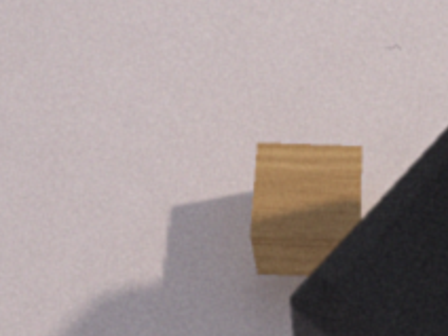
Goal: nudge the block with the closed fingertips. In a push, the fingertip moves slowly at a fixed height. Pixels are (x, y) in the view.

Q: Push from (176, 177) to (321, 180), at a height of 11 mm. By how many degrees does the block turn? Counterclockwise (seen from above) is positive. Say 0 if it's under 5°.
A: -43
